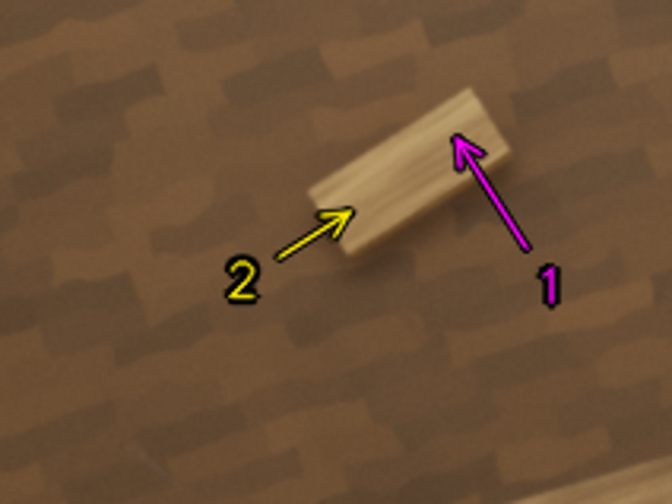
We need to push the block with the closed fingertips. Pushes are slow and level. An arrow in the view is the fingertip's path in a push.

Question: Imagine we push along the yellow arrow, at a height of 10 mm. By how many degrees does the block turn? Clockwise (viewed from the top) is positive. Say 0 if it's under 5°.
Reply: 0
